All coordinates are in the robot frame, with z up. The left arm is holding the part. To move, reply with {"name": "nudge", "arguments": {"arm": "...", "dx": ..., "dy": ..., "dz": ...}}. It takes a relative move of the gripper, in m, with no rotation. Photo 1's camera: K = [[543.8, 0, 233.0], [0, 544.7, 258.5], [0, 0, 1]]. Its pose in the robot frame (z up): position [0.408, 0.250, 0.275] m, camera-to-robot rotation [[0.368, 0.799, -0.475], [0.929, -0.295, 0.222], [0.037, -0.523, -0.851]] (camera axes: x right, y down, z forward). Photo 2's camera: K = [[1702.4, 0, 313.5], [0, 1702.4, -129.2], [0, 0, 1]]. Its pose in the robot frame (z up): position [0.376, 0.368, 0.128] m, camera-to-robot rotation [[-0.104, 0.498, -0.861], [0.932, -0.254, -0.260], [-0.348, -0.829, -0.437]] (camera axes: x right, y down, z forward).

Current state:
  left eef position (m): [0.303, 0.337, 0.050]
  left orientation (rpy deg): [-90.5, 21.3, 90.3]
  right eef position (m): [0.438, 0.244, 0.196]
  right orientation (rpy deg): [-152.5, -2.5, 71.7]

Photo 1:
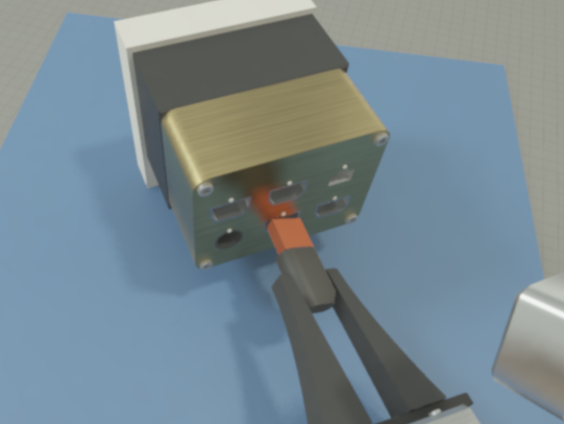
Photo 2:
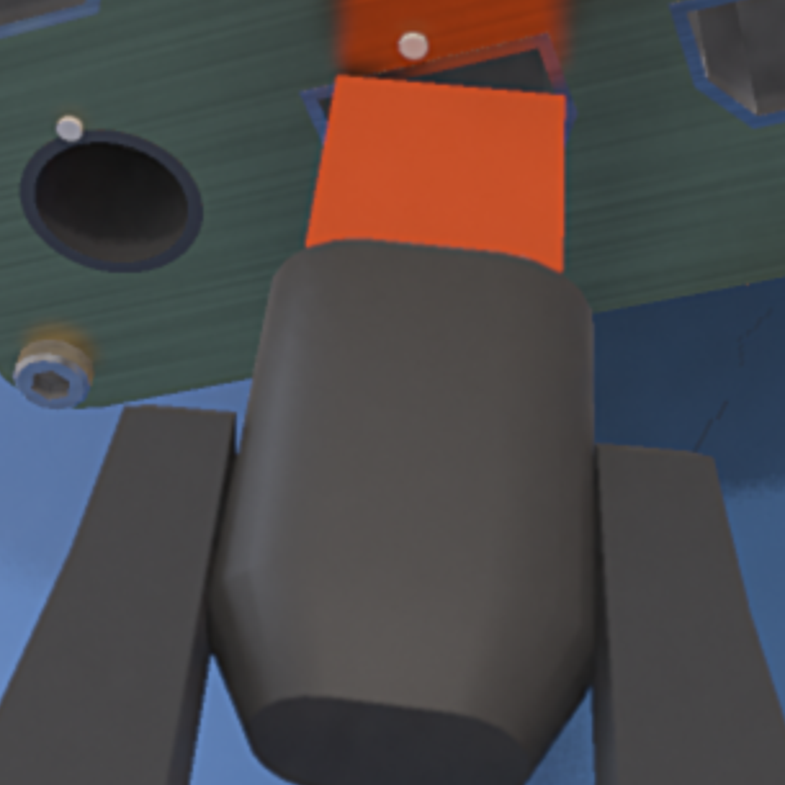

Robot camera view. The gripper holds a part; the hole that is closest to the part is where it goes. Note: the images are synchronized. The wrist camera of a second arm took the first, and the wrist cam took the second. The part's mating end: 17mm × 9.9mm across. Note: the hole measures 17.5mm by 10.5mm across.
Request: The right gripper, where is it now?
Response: [0.438, 0.244, 0.196]

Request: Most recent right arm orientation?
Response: [-152.5, -2.5, 71.7]
